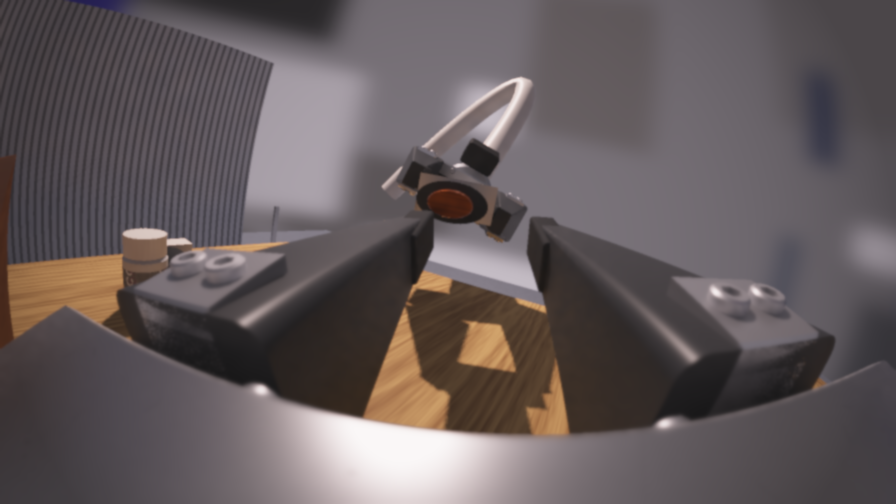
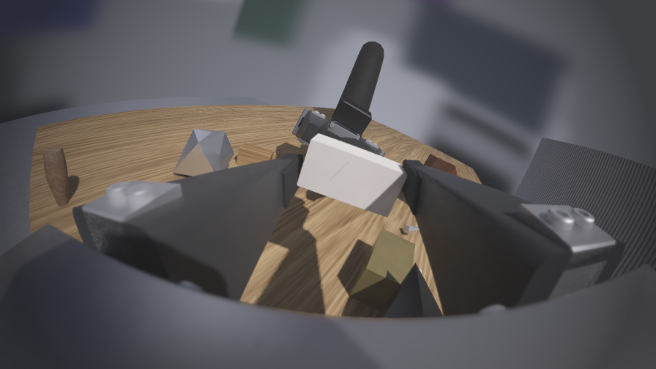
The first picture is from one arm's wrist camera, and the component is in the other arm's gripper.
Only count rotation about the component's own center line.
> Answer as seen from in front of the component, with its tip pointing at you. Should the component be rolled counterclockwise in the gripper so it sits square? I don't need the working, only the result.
No

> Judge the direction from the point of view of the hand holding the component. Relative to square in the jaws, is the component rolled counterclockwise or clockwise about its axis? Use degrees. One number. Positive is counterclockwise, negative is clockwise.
-18

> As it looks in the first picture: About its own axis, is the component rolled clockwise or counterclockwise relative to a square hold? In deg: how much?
18° counterclockwise
